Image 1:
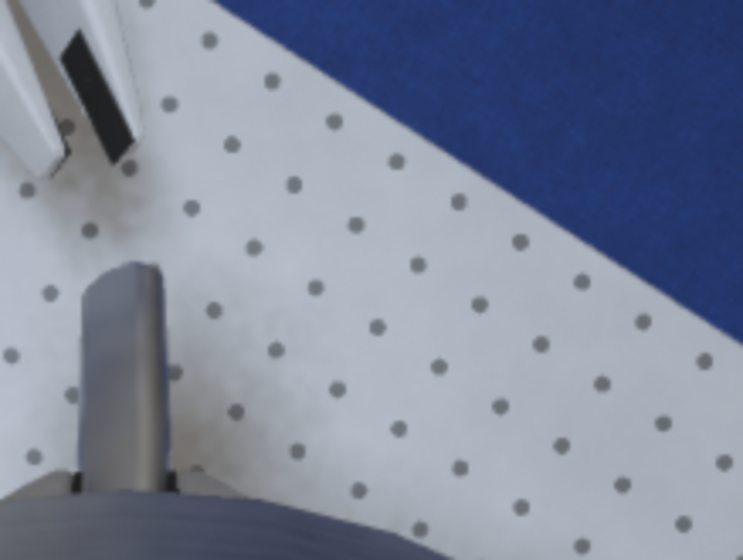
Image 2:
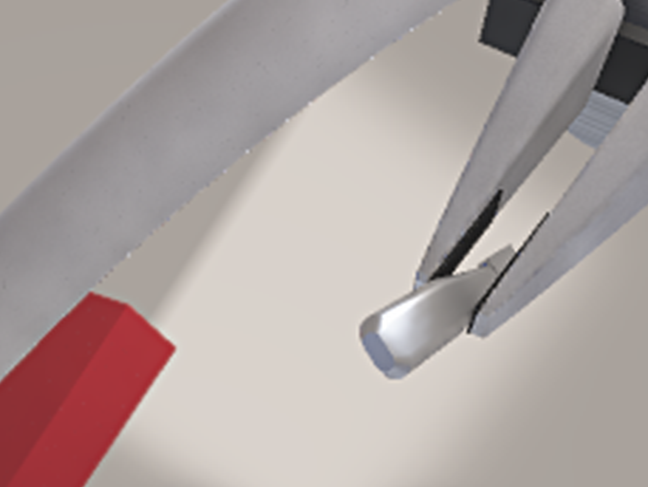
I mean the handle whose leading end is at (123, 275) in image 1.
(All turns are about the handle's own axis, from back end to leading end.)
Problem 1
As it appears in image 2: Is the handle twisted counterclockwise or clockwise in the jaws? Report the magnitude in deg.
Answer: clockwise, 29°

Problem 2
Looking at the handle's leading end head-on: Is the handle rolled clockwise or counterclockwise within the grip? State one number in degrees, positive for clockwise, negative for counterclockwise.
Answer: 29

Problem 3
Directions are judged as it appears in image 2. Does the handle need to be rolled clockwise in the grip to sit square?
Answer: no

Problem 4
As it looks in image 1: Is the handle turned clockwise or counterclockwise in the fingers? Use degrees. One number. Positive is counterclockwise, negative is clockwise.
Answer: 29

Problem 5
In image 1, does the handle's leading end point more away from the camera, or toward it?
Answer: away
